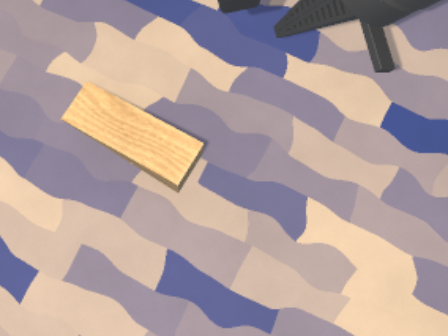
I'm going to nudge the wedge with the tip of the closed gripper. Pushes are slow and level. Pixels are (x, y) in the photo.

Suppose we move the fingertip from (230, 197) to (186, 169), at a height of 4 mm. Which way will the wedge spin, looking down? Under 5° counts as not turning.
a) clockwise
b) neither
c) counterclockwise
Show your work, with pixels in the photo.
In the photo, it goes mostly left.
The center of mass is at (147, 143).
The push's line passes through the center of mass.
Pushing left, through the center of mass, slides it with almost no turn.
Answer: b
